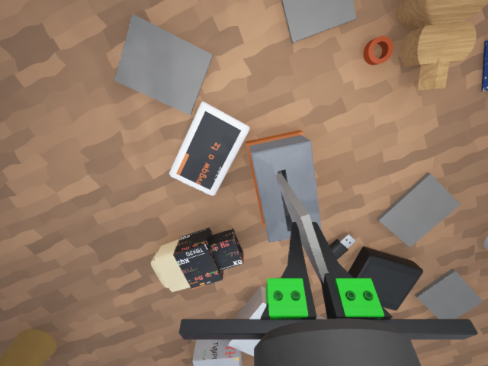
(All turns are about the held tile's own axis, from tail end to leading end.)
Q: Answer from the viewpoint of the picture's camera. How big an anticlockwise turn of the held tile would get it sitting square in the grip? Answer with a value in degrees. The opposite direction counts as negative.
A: -21

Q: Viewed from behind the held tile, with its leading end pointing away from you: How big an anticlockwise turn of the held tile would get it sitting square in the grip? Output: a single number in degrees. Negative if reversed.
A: -21

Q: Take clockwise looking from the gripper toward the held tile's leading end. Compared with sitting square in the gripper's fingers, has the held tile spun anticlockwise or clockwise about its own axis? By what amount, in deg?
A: 21° anticlockwise
